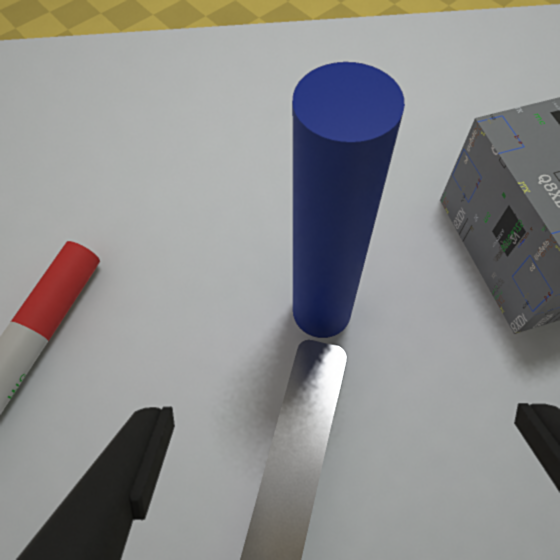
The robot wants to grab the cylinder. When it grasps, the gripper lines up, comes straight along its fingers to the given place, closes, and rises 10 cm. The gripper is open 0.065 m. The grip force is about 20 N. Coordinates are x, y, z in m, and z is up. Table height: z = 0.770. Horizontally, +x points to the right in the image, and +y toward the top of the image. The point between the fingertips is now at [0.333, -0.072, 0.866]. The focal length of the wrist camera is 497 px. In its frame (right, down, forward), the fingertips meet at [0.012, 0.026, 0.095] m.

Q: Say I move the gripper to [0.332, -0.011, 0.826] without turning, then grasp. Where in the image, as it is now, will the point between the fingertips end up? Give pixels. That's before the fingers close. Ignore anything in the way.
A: [320, 250]

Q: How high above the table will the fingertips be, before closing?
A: 0.056 m

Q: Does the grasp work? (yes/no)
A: yes

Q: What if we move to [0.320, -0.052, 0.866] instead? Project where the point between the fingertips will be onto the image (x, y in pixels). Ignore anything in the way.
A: [277, 320]

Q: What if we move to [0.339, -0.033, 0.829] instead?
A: [347, 310]

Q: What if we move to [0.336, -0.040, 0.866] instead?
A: [348, 269]

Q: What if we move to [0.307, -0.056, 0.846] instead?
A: [227, 368]
